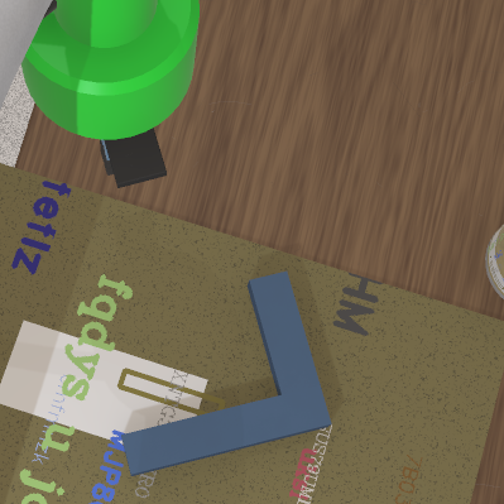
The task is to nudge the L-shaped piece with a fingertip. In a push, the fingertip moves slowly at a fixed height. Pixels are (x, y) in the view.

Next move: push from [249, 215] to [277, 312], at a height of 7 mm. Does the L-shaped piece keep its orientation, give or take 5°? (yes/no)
no
